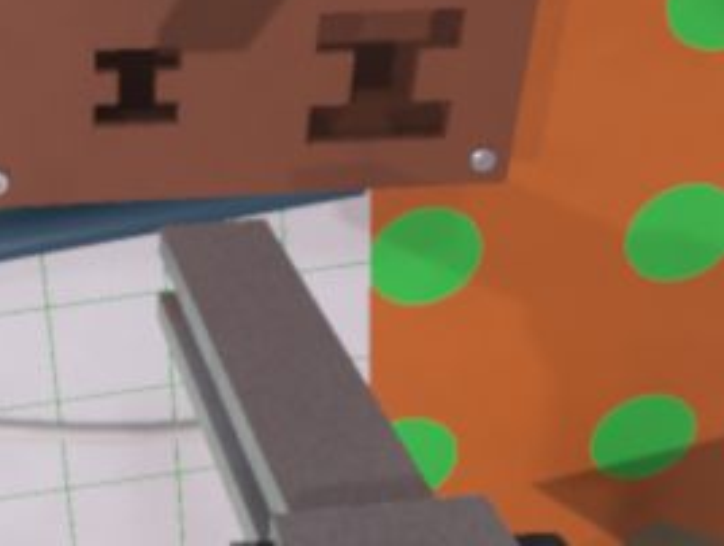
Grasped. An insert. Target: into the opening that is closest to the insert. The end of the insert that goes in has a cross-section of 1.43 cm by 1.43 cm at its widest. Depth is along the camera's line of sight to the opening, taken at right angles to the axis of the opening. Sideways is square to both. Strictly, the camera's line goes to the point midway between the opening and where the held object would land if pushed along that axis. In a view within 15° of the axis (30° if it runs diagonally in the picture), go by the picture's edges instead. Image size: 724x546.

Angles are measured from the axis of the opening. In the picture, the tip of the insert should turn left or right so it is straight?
right

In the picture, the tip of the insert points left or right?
left

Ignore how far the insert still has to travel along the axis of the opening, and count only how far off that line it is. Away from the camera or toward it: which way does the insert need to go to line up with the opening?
toward

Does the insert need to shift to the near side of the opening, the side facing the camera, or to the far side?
near

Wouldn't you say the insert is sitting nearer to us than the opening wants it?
No
